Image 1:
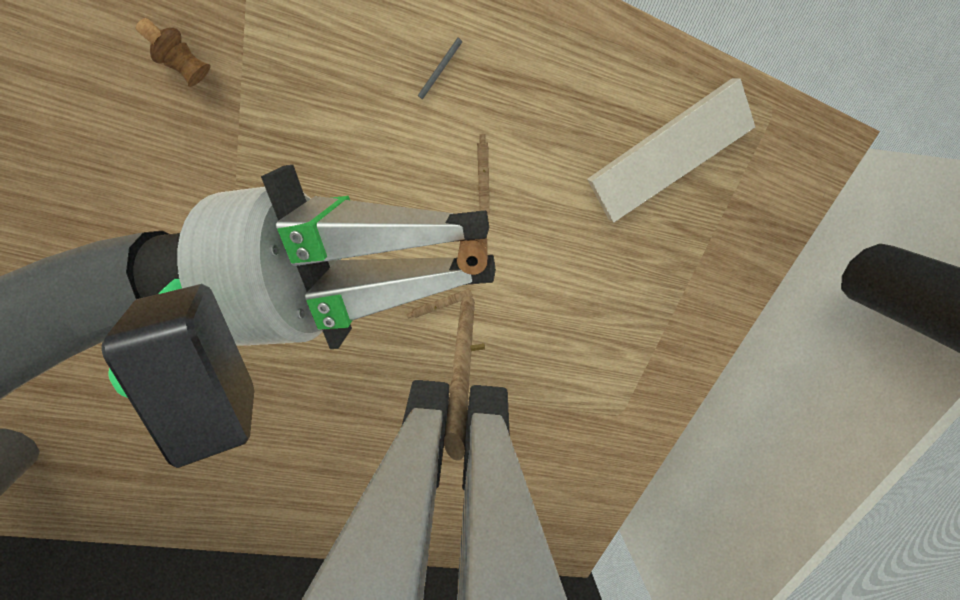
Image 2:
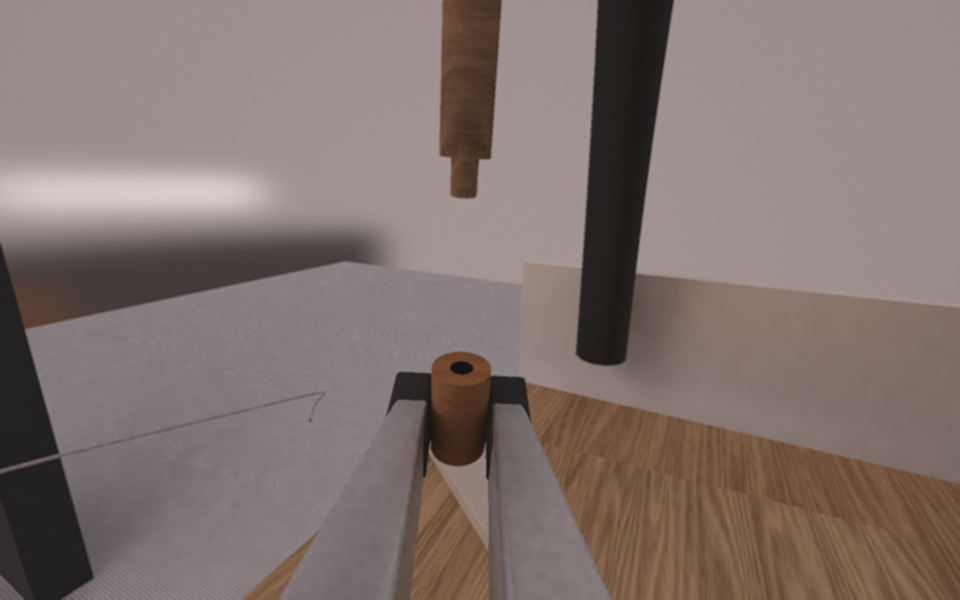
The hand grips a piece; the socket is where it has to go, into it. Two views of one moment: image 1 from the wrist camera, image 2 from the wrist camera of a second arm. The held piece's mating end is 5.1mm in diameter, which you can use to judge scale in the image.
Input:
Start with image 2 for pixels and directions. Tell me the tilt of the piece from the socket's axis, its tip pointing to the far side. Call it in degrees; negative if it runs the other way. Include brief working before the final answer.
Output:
If it were straight, the piece would be seen about 78° from end-on
It's seen about 78° from end-on
Its rear end leans 78 - 78 = 0°
Answer: 0
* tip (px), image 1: (467, 301)
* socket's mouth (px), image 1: (472, 261)
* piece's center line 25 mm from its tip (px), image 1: (464, 341)
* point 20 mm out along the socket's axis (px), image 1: (470, 281)
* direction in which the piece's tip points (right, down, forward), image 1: [0.01, -0.49, 0.87]
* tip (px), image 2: (463, 195)
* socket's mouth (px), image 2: (461, 367)
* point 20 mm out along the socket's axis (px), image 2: (465, 287)
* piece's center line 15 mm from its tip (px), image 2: (467, 109)
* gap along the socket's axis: 38.7 mm
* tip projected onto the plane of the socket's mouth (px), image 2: (455, 367)
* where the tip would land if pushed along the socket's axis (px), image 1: (472, 258)
